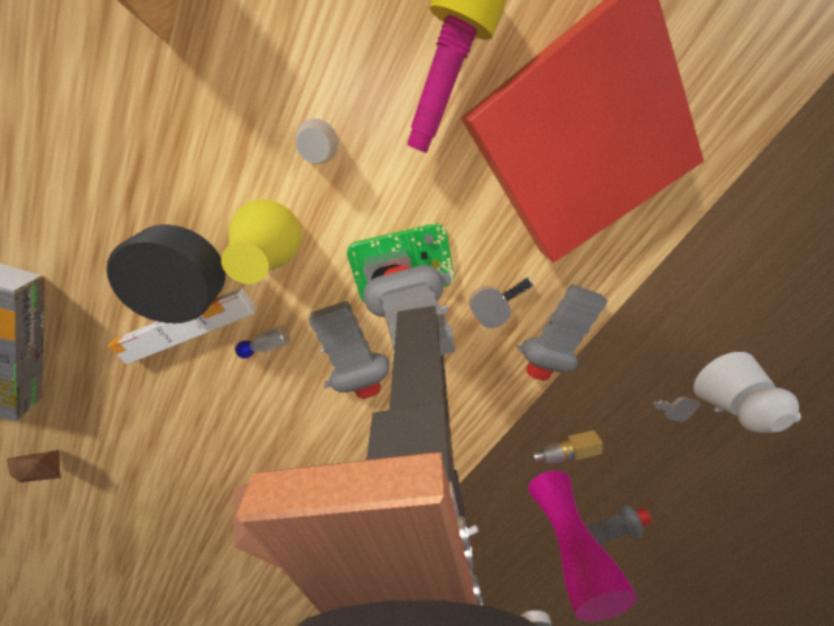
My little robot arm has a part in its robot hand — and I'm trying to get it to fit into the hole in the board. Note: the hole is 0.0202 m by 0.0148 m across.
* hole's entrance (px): [390, 277]
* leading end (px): [398, 276]
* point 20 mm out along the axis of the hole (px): [392, 294]
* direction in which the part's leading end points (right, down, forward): [-0.21, -0.52, 0.83]
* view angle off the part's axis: 28 deg
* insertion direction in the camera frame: [-0.11, -0.50, 0.86]
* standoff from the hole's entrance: 0.09 cm
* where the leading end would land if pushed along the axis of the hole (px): [397, 275]
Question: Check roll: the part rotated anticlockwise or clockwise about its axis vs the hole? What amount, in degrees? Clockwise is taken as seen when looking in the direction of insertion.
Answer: 0 deg
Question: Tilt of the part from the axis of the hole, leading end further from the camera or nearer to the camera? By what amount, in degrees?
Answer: nearer, 2 deg
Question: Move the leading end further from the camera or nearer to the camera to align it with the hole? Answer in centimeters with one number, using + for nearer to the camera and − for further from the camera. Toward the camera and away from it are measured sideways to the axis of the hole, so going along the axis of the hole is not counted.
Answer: -0.09
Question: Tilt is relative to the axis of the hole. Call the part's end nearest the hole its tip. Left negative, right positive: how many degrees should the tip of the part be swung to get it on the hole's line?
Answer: 5°
